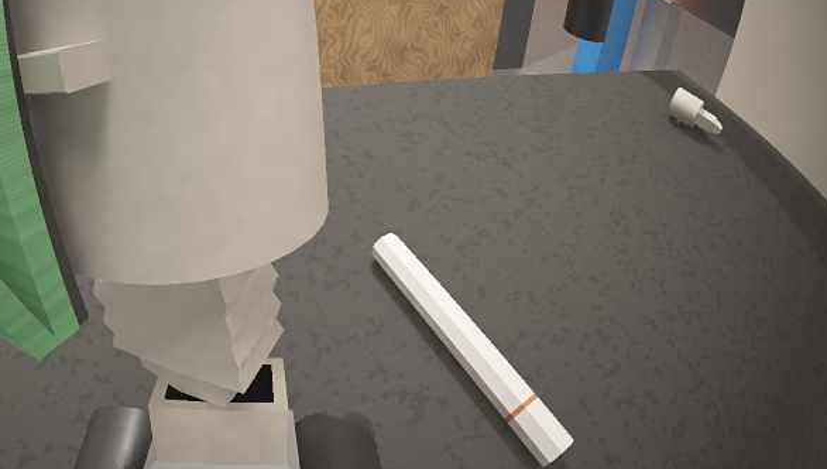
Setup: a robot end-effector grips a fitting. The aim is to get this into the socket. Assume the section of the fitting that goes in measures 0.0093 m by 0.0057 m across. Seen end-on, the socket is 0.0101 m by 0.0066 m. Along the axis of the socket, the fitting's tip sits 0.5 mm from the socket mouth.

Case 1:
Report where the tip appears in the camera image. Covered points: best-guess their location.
[209, 388]

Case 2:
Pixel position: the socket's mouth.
[220, 382]

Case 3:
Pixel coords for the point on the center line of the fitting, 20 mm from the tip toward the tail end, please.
[164, 200]

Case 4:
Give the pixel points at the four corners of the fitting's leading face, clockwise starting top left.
[195, 370], [239, 384], [224, 407], [179, 390]

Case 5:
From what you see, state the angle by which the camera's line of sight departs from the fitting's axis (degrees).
41

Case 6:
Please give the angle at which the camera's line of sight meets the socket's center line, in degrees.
54

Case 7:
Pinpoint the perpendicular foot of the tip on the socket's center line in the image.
[220, 377]

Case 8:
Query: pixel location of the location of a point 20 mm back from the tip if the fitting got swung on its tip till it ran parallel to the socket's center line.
[201, 181]

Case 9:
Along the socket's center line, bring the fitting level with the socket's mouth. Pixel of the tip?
[209, 392]

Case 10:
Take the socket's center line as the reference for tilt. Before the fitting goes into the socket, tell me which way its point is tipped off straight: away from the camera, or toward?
Away

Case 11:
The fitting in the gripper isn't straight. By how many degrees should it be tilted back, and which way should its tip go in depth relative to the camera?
12°, tip toward the camera

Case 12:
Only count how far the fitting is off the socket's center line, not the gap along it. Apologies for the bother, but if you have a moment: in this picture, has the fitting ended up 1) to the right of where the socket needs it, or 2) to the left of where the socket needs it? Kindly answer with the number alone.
2

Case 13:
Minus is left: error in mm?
-1.1 mm

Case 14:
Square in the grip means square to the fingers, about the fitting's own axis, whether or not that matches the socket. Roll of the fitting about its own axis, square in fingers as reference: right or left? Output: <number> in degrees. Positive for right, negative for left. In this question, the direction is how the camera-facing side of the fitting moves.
0

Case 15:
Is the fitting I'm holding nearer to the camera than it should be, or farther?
It's nearer than it should be.

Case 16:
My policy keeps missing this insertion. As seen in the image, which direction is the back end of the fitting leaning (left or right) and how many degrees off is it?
Left, 8 degrees

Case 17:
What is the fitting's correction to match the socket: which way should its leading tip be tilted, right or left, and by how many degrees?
Left, 8 degrees

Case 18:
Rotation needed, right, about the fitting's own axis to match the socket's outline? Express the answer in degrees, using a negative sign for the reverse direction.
+26

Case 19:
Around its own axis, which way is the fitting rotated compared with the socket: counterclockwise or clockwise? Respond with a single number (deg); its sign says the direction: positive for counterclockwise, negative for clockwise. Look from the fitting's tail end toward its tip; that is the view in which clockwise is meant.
-26
